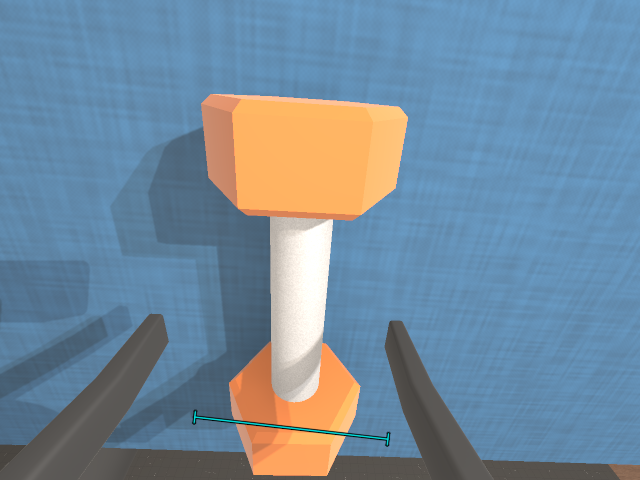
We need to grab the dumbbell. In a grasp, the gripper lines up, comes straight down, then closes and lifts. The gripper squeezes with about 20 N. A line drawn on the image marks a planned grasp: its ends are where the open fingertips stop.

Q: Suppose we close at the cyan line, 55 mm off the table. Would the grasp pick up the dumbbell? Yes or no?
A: No
